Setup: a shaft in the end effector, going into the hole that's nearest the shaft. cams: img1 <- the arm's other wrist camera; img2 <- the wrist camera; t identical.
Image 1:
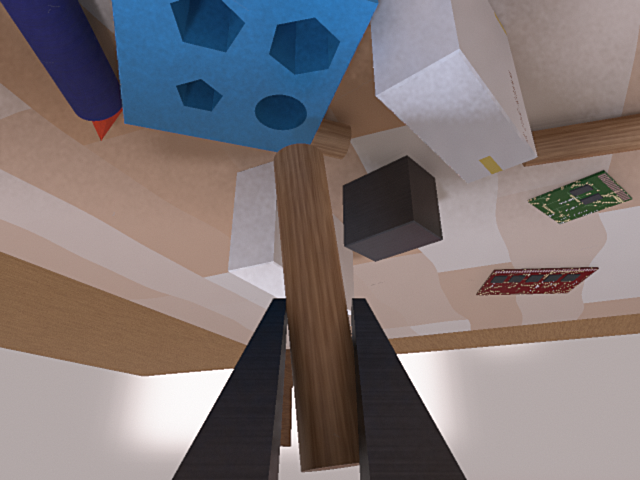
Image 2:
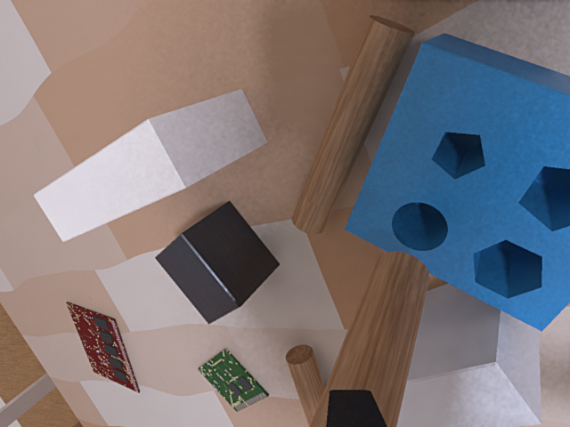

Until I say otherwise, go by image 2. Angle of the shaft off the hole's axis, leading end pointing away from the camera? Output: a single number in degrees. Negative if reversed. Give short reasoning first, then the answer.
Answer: If it were straight, the shaft would be seen about 36° from end-on
It's seen about 42° from end-on
Its tail end leans 42 - 36 = 6° away from the camera, so its leading end points towards the camera
=> -6
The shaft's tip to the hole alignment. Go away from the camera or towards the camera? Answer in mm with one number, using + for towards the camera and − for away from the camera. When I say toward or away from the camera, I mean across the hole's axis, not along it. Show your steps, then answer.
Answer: Image 2: leading end at [400, 273], hole at [418, 227]
Image 1: leading end at [298, 160], hole at [280, 113]
Let g be the gap along the axis, d the offset away from image 2's camera, and s the offset to the right in image 2
s ≈ 0.9 mm
In image 2 it looks 13.8 mm out along the axis: 0.49 g + 0.87 d - 0.01 s = 13.8
In image 1 it looks 13.3 mm out along the axis: 0.75 g + 0.1 d - 0.65 s = 13.3
Solving: g = 17.7 mm, d = 5.9 mm
=> 5.9
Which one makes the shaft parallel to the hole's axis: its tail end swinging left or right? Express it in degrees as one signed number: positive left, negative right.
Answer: 5
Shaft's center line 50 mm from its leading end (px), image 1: [317, 317]
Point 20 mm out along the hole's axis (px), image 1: [278, 165]
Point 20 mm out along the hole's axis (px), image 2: [402, 260]
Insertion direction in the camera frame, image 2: [0.47, -0.42, 0.78]
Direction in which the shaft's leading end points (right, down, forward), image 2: [0.41, -0.53, 0.74]
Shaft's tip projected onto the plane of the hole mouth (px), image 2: [414, 243]
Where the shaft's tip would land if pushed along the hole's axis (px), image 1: [299, 114]
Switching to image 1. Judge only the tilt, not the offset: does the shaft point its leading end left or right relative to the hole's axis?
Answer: Left
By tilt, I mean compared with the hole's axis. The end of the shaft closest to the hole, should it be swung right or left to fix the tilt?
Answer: It should be swung right.
